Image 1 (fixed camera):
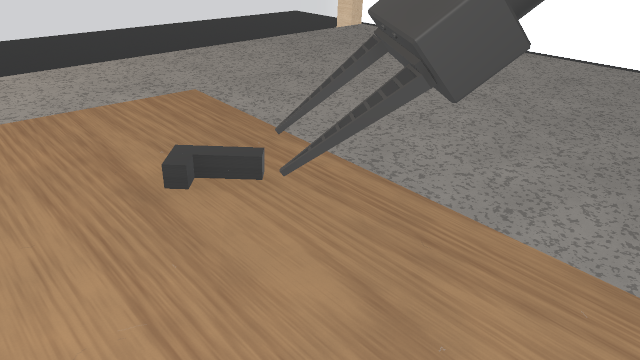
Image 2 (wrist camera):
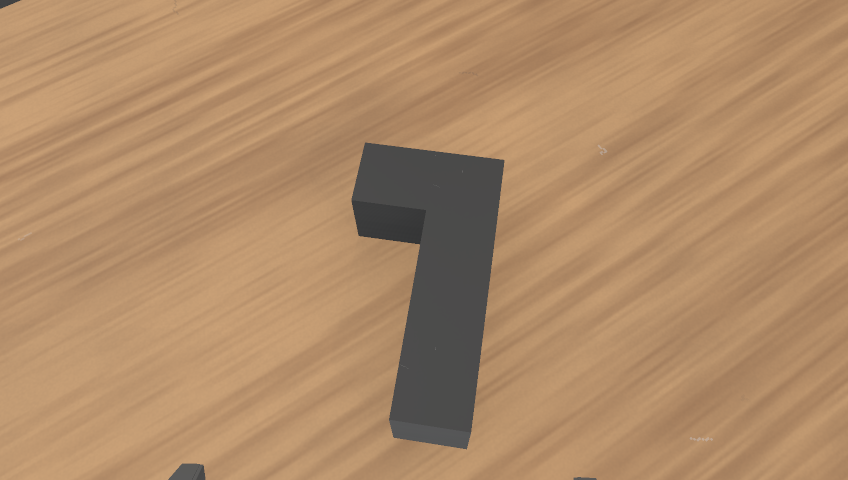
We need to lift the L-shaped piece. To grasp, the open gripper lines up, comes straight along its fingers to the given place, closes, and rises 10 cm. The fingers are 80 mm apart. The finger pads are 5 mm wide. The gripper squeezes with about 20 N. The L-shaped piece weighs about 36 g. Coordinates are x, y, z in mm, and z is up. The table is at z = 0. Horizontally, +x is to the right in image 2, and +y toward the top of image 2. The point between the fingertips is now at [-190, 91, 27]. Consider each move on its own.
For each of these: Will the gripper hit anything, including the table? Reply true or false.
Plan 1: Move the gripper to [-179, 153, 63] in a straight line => false
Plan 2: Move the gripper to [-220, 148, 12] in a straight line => true
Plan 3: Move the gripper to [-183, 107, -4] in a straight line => true
